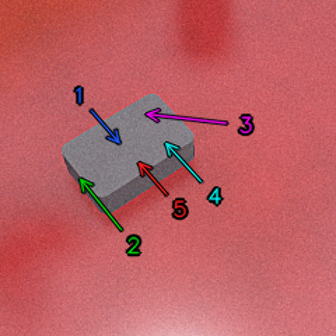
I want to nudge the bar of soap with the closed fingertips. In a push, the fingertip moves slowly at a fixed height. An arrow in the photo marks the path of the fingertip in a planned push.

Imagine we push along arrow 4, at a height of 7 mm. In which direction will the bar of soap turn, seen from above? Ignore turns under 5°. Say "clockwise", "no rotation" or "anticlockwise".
anticlockwise
